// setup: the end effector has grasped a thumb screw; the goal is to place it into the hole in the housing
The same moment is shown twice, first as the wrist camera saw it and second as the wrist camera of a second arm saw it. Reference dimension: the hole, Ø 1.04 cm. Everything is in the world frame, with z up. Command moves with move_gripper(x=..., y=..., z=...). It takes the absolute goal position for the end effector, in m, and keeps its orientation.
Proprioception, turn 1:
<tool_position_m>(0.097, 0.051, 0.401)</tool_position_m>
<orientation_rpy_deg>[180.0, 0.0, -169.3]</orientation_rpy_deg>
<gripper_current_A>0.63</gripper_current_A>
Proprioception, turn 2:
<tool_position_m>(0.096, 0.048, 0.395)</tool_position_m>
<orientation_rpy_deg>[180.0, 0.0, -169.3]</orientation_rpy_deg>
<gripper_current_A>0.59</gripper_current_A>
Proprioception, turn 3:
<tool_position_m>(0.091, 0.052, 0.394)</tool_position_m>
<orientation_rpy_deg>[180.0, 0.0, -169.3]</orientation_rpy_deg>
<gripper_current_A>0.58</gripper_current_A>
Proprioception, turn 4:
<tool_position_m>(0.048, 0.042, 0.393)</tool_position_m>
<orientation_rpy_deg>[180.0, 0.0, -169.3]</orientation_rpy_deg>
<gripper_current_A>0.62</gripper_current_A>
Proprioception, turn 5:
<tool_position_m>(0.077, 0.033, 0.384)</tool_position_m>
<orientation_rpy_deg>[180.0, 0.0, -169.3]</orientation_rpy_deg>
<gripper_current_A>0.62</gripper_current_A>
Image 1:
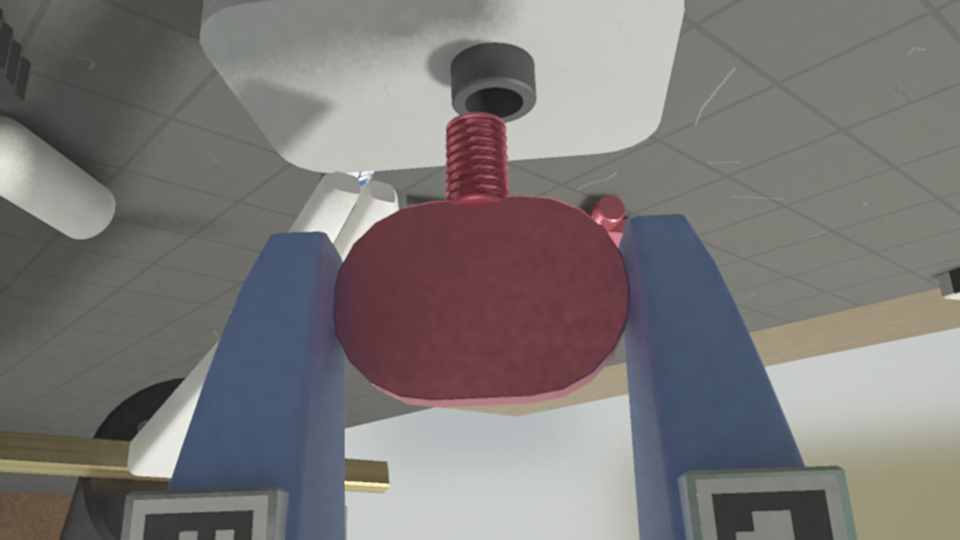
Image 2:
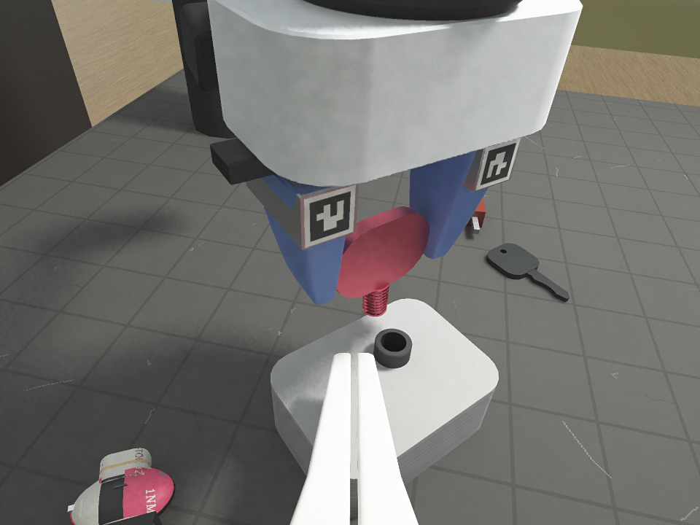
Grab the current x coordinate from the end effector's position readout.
0.077 m
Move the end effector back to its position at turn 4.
move_gripper(x=0.048, y=0.042, z=0.393)
